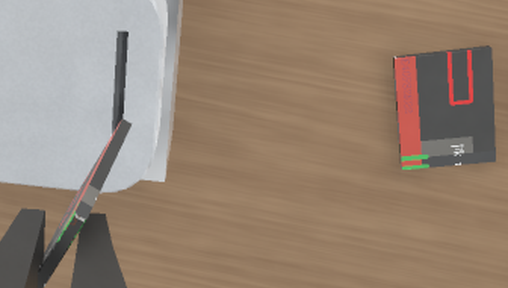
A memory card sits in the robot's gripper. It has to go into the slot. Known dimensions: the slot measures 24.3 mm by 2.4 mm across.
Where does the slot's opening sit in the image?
(119, 84)
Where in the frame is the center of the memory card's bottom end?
(98, 167)
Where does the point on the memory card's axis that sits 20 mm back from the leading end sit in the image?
(69, 225)
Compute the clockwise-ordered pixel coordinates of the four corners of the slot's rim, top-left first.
(117, 30), (128, 31), (122, 136), (111, 135)
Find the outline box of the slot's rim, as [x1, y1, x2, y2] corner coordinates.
[111, 30, 128, 136]
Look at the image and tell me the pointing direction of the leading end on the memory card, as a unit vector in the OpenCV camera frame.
[0.23, -0.37, 0.90]
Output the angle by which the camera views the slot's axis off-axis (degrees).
21°
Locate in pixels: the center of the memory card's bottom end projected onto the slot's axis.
(103, 128)
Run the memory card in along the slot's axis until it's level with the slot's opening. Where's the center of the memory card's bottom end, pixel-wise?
(115, 119)
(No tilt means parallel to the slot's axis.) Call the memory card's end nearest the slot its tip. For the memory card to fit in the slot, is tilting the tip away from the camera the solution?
Yes
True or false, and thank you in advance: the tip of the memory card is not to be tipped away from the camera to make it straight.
False
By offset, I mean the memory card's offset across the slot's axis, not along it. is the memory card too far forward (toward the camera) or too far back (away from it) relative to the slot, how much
too far back, 8.0 mm
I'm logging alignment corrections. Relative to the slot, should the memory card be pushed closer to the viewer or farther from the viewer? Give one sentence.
It should be pushed closer to the viewer.
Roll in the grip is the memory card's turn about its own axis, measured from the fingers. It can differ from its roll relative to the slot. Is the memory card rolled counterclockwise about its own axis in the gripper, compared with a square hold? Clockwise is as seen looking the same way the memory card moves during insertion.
No
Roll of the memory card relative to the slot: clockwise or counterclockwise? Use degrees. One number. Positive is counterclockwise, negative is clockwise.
-25
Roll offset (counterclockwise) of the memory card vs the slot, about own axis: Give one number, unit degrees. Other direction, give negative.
-25
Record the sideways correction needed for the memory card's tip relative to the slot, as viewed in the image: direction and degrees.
Left, 4°
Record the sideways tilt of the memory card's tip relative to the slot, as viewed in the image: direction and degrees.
Right, 4°
